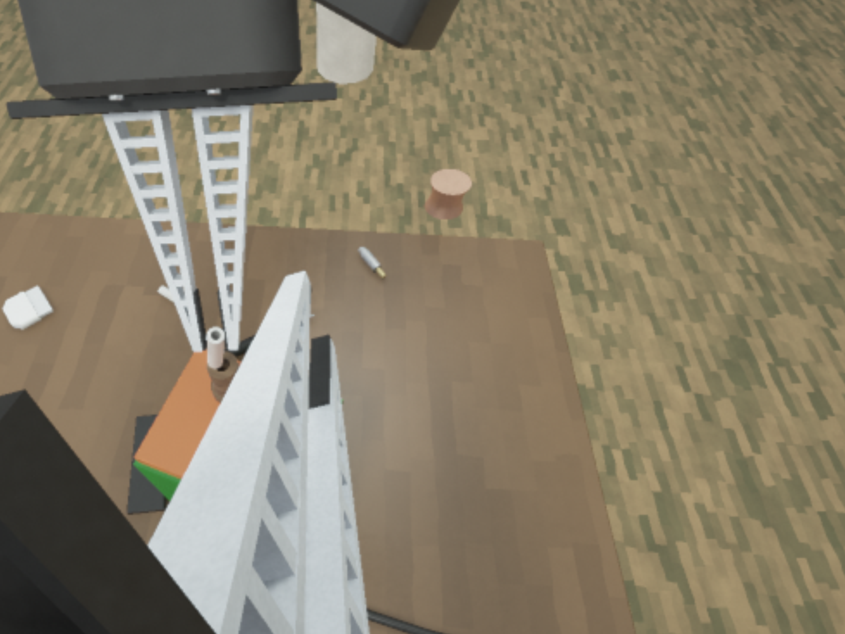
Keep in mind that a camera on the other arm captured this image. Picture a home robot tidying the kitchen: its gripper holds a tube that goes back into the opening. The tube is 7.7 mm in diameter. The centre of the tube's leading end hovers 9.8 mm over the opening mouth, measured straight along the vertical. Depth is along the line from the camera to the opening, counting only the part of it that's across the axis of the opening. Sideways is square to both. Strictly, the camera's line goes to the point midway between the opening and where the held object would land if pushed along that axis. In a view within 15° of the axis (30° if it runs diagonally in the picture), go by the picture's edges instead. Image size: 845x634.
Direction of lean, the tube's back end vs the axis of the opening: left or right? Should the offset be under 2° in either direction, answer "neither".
right
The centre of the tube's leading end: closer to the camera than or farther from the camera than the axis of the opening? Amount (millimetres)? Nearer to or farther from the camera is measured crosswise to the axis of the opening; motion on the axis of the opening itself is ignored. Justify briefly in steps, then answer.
Tip at (215, 361), opening at (222, 364)
Gap along the axis ≈ 9.8 mm
Pushed straight in, it lands at (218, 369)
Its miss has a component of 3.2 px closer to the camera
Scale that way ≈ 1.64 px/mm
Offset = 3.2 / 1.64 = 2.0 mm
=> 2.0 mm closer
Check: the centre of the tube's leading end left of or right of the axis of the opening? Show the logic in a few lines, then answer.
Tip at (215, 361), opening at (222, 364)
Gap along the axis ≈ 9.8 mm
Pushed straight in, it lands at (218, 369)
Its miss has a component of 5.4 px left
Scale that way ≈ 1.91 px/mm
Offset = 5.4 / 1.91 = 2.8 mm
=> left
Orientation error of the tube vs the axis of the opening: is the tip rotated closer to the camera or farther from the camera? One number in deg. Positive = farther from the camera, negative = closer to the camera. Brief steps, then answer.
Tip at (215, 361)
30 mm back along its center line: (215, 344)
If it were straight, that would be at (204, 331)
The difference has a component of 14.4 px closer to the camera
At about 1.81 px/mm, that's 14.4 / 1.81 = 8.0 mm
Its back end leans asin(8.0 / 30) = 15° that way, so its tip points farther from the camera
=> 15
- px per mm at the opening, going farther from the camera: 1.6
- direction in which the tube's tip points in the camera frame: [-0.19, 0.36, 0.91]
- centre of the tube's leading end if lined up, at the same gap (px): (219, 356)
